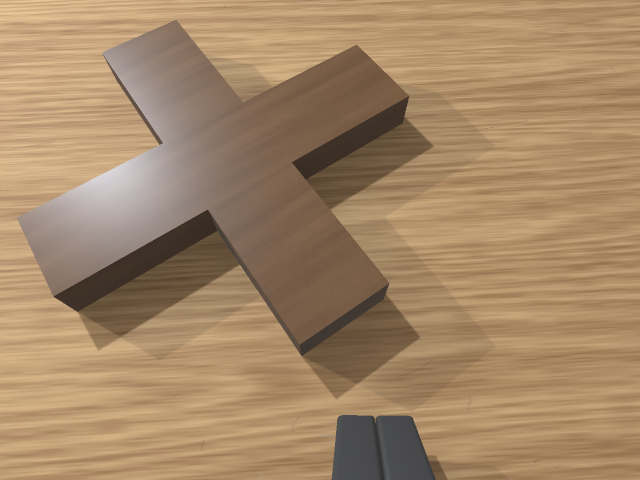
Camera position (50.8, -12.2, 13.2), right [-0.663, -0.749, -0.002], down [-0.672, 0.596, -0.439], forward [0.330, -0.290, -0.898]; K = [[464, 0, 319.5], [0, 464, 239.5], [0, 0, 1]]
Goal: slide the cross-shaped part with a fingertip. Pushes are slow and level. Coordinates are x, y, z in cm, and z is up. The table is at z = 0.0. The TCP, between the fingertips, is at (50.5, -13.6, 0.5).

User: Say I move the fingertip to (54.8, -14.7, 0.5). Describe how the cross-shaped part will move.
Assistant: It slides along with almost no turn.

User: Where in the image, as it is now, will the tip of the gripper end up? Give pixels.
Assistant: (296, 288)

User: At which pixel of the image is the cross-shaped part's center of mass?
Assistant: (230, 165)

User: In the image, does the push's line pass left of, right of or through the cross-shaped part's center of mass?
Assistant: Through it
